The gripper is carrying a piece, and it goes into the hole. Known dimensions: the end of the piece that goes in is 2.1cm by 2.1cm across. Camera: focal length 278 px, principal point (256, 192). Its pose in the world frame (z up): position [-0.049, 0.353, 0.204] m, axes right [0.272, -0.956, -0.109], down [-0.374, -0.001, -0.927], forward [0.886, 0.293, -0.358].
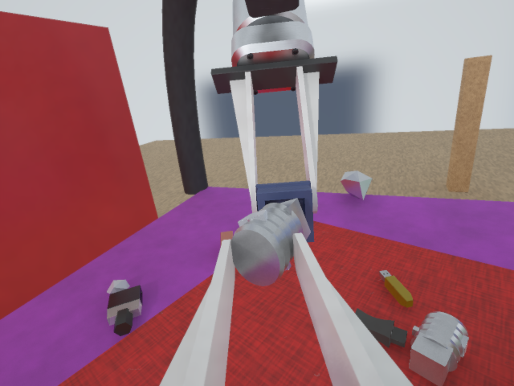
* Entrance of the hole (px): (285, 218)
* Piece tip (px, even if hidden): (288, 218)
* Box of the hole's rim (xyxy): [264, 197, 306, 237]
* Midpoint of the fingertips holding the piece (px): (263, 249)
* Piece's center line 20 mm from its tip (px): (276, 232)
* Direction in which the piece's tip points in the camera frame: [0.41, -0.28, 0.87]
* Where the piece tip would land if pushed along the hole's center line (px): (287, 214)
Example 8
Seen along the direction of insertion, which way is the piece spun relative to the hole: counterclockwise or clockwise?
It's spun counterclockwise.
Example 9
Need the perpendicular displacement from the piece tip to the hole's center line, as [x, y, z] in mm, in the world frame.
[-0.6, 1.1, -2.2]
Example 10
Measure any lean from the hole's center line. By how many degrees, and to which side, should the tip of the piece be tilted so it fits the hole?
22° to the left
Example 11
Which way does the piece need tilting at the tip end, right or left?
Left
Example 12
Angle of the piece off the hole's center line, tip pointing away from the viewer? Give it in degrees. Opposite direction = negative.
-1
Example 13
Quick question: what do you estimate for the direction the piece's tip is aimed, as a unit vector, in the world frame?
[0.99, -0.14, -0.09]
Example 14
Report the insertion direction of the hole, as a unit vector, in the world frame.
[0.96, 0.24, -0.14]
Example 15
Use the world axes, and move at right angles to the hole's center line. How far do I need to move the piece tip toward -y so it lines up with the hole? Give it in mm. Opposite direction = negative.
-1.1
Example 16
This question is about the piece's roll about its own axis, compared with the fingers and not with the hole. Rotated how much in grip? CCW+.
+19°
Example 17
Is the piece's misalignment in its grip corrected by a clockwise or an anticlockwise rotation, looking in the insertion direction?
Clockwise
